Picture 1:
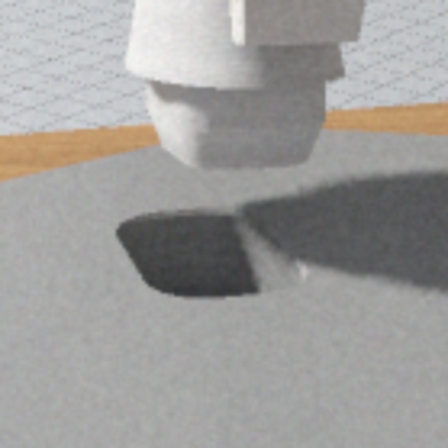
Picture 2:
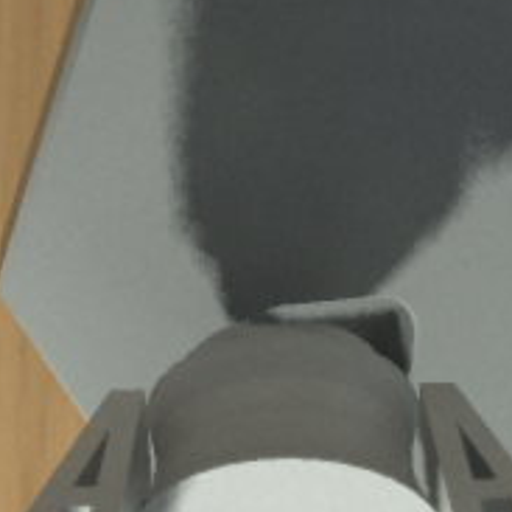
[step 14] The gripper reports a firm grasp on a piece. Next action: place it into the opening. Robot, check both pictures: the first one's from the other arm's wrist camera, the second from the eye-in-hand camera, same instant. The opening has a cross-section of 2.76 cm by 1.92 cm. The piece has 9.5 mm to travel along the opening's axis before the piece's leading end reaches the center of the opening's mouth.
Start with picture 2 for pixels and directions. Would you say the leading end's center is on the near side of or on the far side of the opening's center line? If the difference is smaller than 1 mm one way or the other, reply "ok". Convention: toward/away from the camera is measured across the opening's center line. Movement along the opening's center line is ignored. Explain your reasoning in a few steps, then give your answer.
Picture 2: leading end at (281, 371), opening at (326, 356)
Picture 1: leading end at (233, 152), opening at (209, 250)
Let g be the gap along the axis, d the offset away from picture 2's camera, and s the offset to the right in picture 2
s ≈ -6.9 mm
In picture 2 it looks -0.2 mm out along the axis: 0.6 g + 0.8 d + 0.03 s = -0.2
In picture 1 it looks 12.4 mm out along the axis: 0.93 g - 0.18 d - 0.33 s = 12.4
Solving: g = 9.5 mm, d = -7.1 mm
Final answer: Near side
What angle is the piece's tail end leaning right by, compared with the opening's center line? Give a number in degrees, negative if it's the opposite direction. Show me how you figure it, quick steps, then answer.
Leading end at (281, 371)
20 mm back along its center line: (283, 460)
If it were straight, that would be at (307, 462)
The difference has a component of 21.8 px left
At about 7.9 px/mm, that's 21.8 / 7.9 = 2.8 mm
Its tail end leans asin(2.8 / 20) = 8° that way, so its leading end points right
Final answer: -8
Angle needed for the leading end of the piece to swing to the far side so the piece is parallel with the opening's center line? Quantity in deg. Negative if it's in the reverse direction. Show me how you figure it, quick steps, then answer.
Leading end at (281, 371)
20 mm back along its center line: (283, 460)
If it were straight, that would be at (307, 462)
The difference has a component of 7.9 px to the near side
At about 6.11 px/mm, that's 7.9 / 6.11 = 1.3 mm
Its tail end leans asin(1.3 / 20) = 4° that way, so its leading end points to the far side
Final answer: -4
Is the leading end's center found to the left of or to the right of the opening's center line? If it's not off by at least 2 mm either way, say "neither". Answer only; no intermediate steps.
Left
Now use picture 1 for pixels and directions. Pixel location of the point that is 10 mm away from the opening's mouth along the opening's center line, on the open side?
(210, 174)
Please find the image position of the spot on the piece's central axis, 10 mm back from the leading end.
(233, 73)
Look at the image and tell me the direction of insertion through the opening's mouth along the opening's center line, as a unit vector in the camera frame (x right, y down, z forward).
[-0.01, 0.90, 0.43]
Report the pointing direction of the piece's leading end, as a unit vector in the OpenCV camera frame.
[0.00, 0.96, 0.29]
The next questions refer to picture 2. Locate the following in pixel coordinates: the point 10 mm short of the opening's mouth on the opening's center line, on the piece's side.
(339, 396)
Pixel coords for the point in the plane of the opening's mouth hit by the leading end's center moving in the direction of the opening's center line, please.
(270, 333)
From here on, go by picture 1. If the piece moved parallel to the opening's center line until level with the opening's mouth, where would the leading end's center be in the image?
(231, 222)
